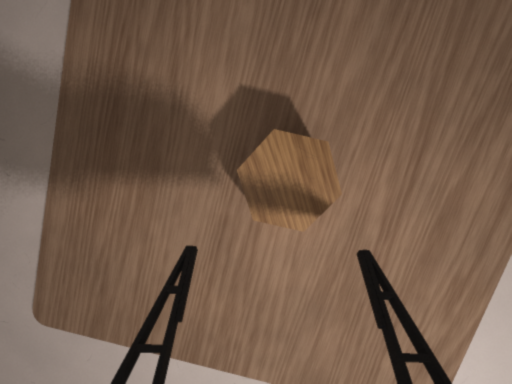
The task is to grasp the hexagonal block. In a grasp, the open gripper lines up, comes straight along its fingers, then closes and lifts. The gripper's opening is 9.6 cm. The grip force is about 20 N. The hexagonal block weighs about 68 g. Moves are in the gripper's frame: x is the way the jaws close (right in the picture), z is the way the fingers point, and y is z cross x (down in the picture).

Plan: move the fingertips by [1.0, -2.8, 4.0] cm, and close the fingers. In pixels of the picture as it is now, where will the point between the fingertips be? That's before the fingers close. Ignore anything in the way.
[293, 170]

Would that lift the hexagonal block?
No
